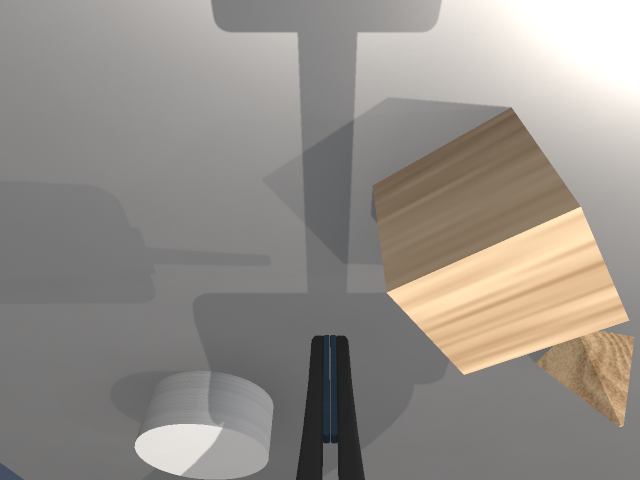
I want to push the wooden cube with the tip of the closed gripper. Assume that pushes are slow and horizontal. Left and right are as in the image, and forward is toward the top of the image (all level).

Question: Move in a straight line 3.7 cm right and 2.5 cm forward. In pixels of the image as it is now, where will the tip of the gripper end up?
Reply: (459, 288)

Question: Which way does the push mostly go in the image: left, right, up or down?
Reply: right

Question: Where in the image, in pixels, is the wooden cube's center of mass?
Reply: (486, 245)

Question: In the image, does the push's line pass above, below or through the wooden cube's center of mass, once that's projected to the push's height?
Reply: Through it

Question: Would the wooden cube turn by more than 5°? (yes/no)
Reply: no
